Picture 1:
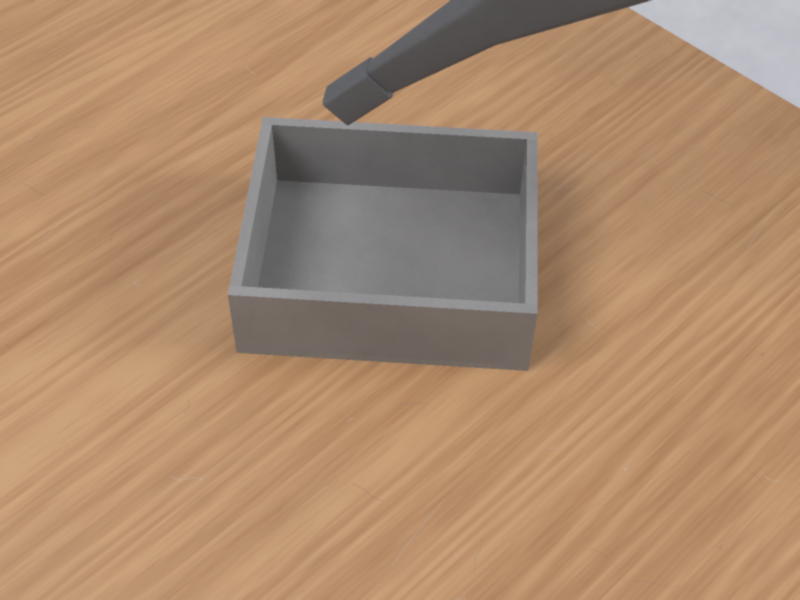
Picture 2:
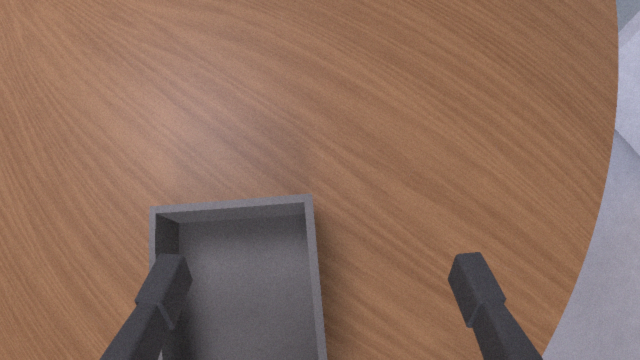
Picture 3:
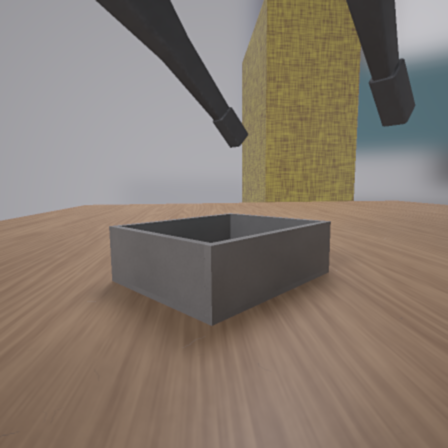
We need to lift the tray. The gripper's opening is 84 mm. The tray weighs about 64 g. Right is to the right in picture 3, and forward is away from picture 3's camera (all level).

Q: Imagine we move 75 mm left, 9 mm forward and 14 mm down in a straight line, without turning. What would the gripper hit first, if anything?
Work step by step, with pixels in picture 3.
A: Path of the gripper's tip: (301, 131) to (161, 161)
Height above the table: 84 mm to 70 mm
Nothing is in the way.
Answer: Nothing
